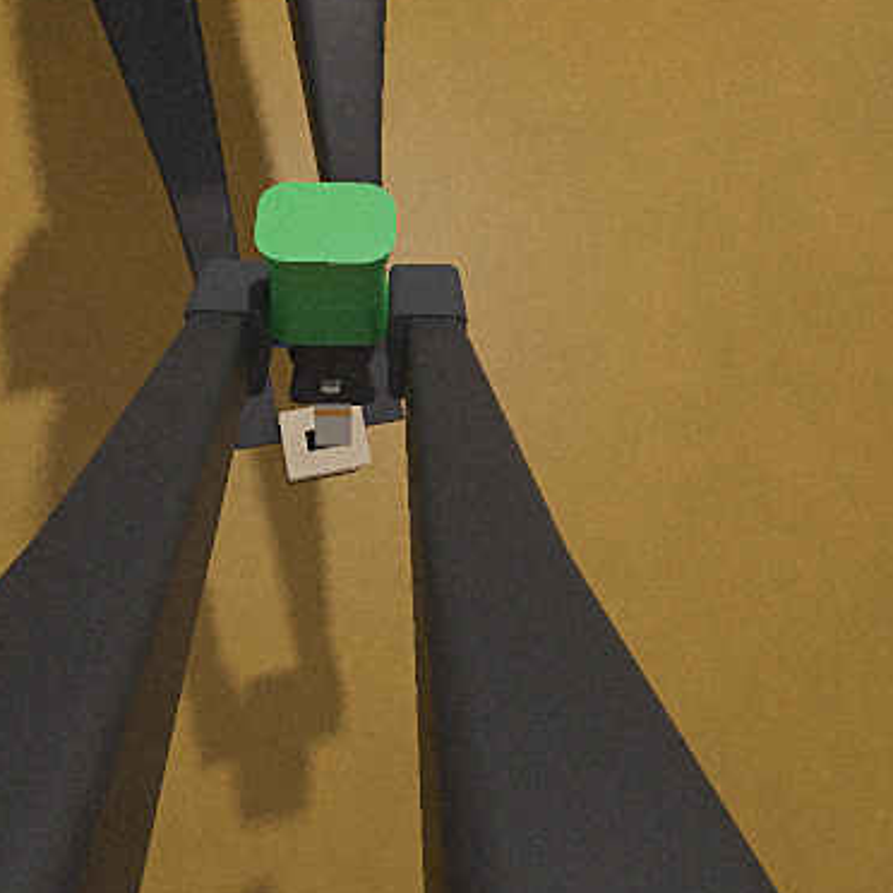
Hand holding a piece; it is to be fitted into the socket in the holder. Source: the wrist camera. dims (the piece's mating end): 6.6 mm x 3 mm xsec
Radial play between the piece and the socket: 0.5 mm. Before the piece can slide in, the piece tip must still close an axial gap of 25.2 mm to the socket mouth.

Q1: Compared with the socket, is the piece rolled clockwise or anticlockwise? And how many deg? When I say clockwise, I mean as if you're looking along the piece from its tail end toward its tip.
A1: clockwise, 13°
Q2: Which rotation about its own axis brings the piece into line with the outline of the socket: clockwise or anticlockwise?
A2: anticlockwise
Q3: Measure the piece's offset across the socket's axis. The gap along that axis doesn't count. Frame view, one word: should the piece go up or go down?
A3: up
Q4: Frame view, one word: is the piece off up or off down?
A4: down
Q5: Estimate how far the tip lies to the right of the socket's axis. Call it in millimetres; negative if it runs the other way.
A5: 0.4
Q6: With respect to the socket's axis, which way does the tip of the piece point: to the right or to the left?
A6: right
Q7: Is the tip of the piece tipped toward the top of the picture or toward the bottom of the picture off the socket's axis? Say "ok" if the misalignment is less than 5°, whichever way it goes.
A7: down
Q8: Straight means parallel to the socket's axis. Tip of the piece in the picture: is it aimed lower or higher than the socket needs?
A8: lower
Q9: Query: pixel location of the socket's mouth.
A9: x=324, y=438
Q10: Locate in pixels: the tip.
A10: x=334, y=439
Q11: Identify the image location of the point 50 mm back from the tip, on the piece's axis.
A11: x=327, y=267
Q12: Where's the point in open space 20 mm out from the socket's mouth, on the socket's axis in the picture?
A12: x=330, y=428
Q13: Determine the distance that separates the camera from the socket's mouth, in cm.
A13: 19.7 cm
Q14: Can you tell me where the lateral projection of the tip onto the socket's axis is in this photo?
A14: x=332, y=425
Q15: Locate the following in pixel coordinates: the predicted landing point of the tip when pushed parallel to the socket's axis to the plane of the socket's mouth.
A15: x=326, y=449
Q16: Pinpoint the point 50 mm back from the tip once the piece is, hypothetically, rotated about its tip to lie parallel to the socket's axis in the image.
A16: x=357, y=405
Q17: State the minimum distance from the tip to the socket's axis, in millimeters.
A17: 2.5 mm
